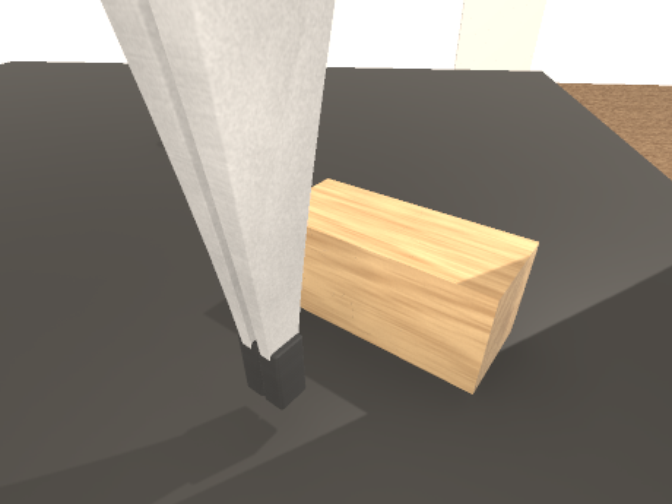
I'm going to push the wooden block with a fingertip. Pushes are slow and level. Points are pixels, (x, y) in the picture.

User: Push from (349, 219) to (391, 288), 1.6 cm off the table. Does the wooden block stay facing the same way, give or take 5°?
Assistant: No.
